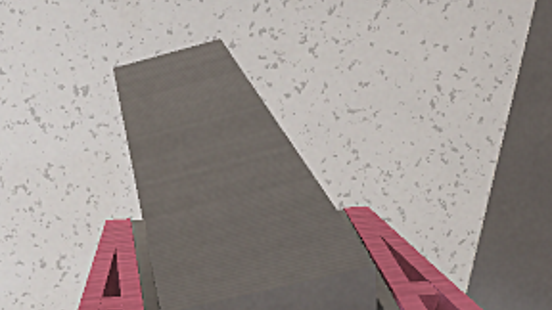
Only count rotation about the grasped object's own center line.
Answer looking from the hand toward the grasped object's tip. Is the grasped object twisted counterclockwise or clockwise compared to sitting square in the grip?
Counterclockwise
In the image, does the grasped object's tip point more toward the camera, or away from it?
Away
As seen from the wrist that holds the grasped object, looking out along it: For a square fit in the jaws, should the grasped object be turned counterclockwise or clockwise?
Clockwise
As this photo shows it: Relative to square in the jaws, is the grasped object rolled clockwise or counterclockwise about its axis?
Counterclockwise
